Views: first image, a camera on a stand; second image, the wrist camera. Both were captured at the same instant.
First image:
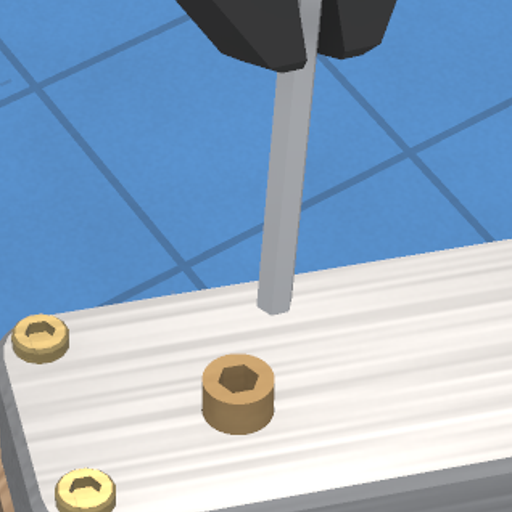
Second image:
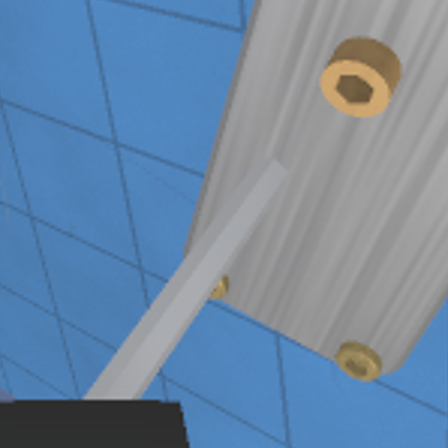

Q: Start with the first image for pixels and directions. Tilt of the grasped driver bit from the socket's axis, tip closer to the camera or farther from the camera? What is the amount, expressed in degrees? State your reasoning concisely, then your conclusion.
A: If it were straight, the grasped driver bit would be seen about 47° from end-on
It's seen about 43° from end-on
Its rear end leans 47 - 43 = 4° closer to the camera, so its tip points farther from the camera
Answer: 4° farther

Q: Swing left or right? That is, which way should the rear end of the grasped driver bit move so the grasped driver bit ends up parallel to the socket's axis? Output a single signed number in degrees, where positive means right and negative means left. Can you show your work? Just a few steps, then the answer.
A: Tip at (274, 303)
30 mm back along its center line: (295, 81)
If it were straight, that would be at (281, 67)
The difference has a component of 14.3 px right
At about 10.84 px/mm, that's 14.3 / 10.84 = 1.3 mm
Its rear end leans asin(1.3 / 30) = 2° that way, so its tip points left
Answer: -2
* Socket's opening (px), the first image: (238, 378)
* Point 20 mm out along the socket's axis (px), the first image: (240, 236)
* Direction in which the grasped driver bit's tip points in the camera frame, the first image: [-0.02, 0.67, 0.74]
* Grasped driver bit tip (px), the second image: (273, 169)
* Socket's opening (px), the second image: (354, 89)
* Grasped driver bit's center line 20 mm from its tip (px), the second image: (174, 309)
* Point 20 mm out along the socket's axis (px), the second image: (289, 213)
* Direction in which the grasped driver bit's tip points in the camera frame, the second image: [0.57, -0.54, 0.62]
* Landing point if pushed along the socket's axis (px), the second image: (317, 92)
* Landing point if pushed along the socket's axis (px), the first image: (271, 397)

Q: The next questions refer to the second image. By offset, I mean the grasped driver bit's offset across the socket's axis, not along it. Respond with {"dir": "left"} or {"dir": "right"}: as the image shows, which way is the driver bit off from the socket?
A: {"dir": "left"}
